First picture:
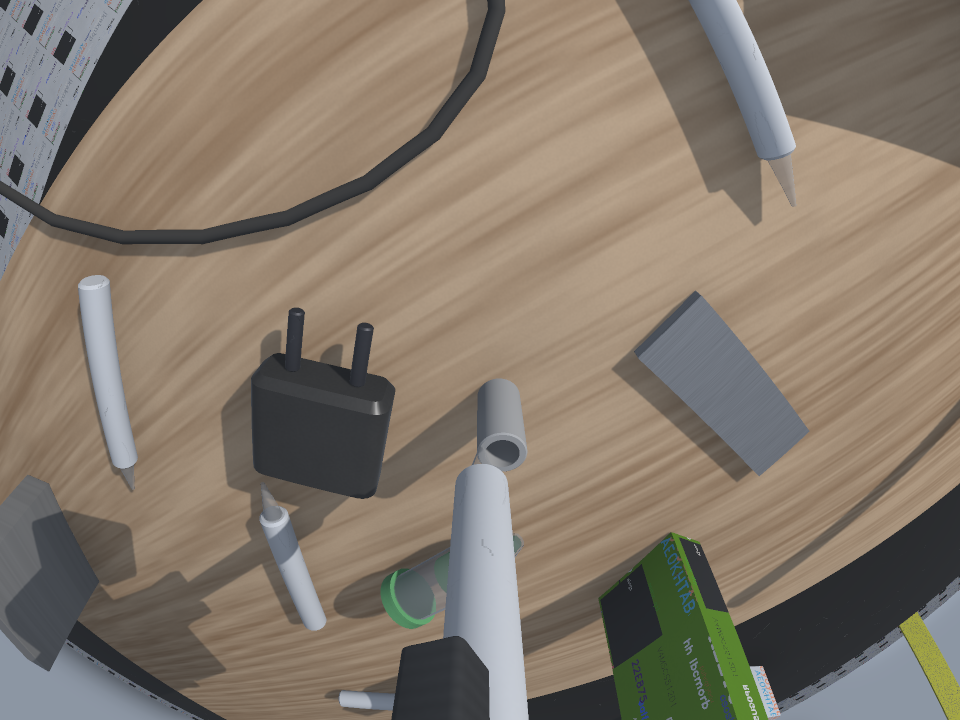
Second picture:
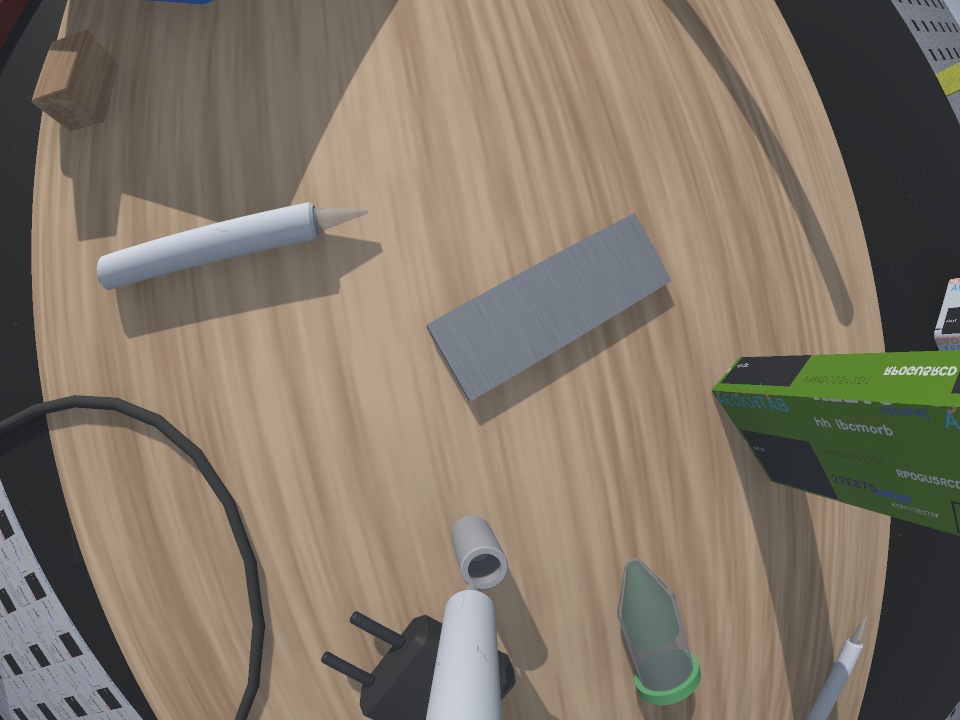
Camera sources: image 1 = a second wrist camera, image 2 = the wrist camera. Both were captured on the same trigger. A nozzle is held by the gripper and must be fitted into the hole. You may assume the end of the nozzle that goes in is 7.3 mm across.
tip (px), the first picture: (481, 449)
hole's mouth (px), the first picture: (502, 453)
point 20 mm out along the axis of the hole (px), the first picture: (505, 511)
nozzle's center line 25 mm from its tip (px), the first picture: (481, 509)
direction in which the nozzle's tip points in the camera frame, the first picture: [0.00, -0.32, 0.95]
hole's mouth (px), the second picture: (484, 568)
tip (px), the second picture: (471, 584)
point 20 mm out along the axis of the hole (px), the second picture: (498, 604)
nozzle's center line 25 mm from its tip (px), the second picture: (469, 629)
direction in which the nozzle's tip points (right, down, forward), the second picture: [0.00, 0.07, 1.00]
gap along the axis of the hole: 0 mm
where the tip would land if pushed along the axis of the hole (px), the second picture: (471, 584)
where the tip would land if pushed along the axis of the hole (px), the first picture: (481, 448)
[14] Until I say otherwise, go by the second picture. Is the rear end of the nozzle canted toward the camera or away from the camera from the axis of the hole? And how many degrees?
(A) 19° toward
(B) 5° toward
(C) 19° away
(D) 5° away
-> B
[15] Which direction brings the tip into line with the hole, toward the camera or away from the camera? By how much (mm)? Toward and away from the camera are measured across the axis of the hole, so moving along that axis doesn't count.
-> 3 mm toward
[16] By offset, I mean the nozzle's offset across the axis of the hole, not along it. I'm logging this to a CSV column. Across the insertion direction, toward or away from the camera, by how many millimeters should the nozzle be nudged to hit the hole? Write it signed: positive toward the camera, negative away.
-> 3
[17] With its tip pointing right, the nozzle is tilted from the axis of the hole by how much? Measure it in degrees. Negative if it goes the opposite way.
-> 7
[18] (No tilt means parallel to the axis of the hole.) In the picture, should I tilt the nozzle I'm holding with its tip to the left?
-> Yes
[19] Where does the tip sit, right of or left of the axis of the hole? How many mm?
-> 5 mm left
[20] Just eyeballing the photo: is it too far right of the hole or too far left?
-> It's too far left.
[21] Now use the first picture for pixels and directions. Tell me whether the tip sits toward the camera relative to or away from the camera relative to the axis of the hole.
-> toward
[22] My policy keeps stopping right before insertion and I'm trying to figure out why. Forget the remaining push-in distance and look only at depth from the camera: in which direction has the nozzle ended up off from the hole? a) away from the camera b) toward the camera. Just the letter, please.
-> b
